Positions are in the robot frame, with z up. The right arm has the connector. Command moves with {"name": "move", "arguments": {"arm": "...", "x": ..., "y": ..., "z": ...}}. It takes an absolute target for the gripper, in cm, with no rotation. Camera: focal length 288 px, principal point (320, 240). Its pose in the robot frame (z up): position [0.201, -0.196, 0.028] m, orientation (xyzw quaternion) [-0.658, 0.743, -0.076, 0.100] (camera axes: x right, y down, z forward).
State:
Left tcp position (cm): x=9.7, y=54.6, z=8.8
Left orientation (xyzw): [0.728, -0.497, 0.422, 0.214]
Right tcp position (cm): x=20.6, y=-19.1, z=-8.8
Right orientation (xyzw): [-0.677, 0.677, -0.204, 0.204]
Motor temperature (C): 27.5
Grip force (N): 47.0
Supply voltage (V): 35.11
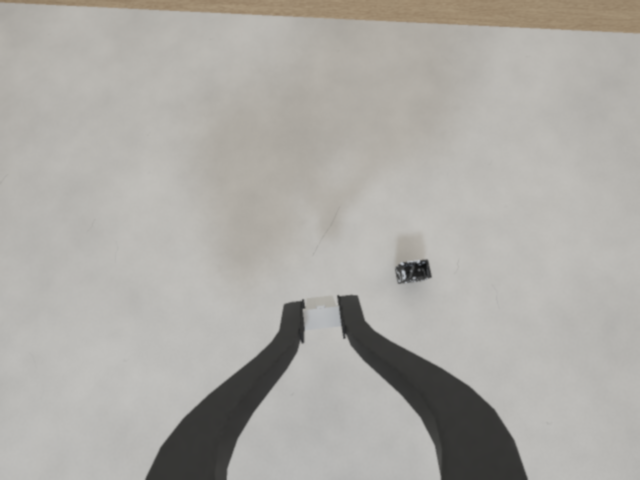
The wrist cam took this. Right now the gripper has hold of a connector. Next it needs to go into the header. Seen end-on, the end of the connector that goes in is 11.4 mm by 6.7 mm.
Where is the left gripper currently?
x=9.7, y=54.6, z=8.8
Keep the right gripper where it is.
{"name": "move", "arguments": {"arm": "right", "x": 20.6, "y": -19.1, "z": -8.8}}
